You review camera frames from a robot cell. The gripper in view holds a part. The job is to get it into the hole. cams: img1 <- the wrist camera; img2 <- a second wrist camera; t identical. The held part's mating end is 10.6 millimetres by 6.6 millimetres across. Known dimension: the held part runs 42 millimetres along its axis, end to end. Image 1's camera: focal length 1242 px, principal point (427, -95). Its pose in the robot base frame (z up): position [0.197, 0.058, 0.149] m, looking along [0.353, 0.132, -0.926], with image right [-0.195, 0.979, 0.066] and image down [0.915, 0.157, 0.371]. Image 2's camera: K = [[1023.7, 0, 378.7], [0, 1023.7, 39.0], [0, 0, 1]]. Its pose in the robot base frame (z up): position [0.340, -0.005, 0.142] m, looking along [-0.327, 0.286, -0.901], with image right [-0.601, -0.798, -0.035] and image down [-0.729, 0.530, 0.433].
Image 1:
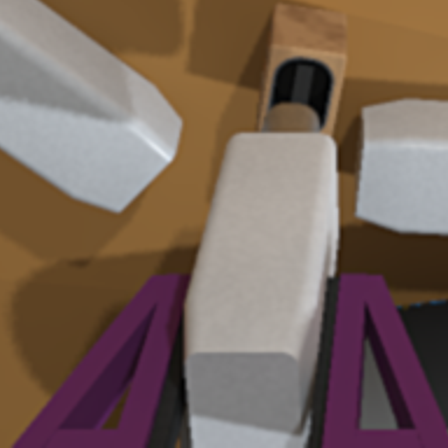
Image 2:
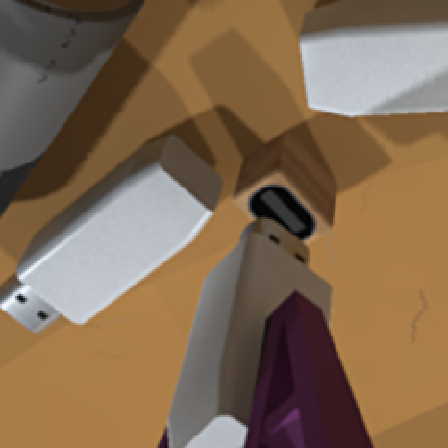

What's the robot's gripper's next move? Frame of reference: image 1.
Tilt the part's rear end 4° to the right, pivoting on its tip. Roll it 11° clockwise, as seen from its rear end. Move the part 0.6 mm to the right and 0.6 mm toward the viewer. Then push it straight in.
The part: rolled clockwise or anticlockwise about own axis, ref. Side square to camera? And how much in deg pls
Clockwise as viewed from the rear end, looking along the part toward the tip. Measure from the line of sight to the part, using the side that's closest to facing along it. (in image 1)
11° anticlockwise
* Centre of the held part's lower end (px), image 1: (292, 140)
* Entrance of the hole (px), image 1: (300, 98)
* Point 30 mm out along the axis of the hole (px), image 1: (291, 246)
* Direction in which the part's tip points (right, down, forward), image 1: [0.00, -0.38, 0.92]
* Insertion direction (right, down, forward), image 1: [-0.07, -0.37, 0.93]
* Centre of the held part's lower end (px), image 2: (275, 245)
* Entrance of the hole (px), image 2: (282, 214)
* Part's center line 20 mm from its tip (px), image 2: (260, 334)
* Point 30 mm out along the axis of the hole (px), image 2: (254, 352)
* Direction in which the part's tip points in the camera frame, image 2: [0.00, -0.38, 0.92]
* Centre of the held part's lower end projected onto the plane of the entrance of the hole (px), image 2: (282, 210)
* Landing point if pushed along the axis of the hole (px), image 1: (294, 102)
